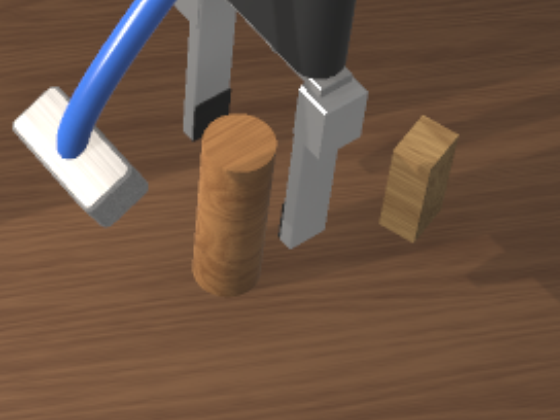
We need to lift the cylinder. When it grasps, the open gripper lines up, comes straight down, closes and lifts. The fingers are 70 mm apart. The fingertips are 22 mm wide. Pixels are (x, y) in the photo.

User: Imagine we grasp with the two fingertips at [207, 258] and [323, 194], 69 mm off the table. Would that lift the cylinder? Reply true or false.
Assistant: false
